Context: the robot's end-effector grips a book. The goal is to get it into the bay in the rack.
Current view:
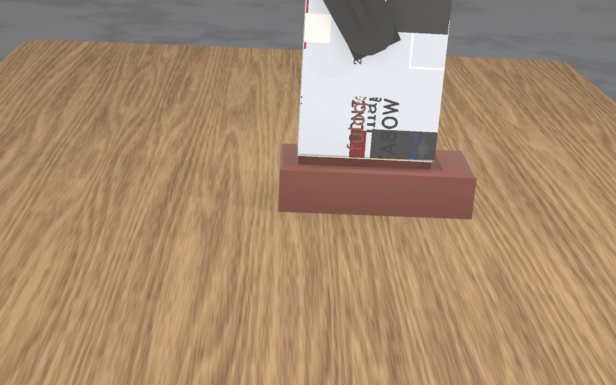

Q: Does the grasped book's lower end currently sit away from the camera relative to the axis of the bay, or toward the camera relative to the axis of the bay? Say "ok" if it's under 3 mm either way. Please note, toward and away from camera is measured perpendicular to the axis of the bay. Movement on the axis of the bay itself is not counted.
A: toward

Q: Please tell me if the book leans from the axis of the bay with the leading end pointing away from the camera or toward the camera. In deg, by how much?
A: 0 deg

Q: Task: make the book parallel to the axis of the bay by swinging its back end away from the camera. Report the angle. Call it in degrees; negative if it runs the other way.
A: 0

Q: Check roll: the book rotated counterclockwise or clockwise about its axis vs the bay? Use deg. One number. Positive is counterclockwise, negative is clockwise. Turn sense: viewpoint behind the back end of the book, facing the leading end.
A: 0
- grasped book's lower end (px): (364, 152)
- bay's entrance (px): (367, 158)
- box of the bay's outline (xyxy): [298, 147, 439, 169]
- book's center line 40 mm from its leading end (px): (371, 72)
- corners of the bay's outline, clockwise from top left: (298, 147), (432, 152), (439, 169), (298, 163)
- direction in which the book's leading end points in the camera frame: [-0.06, 0.93, 0.35]
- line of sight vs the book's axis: 72 deg
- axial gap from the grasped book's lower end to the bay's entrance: 5.5 mm
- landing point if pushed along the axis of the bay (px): (363, 163)
